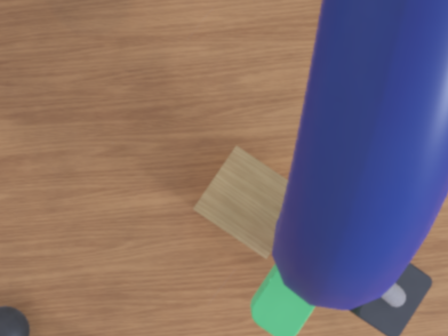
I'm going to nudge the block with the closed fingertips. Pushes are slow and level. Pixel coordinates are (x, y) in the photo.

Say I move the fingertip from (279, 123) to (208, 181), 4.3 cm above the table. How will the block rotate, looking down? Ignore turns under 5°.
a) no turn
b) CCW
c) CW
b
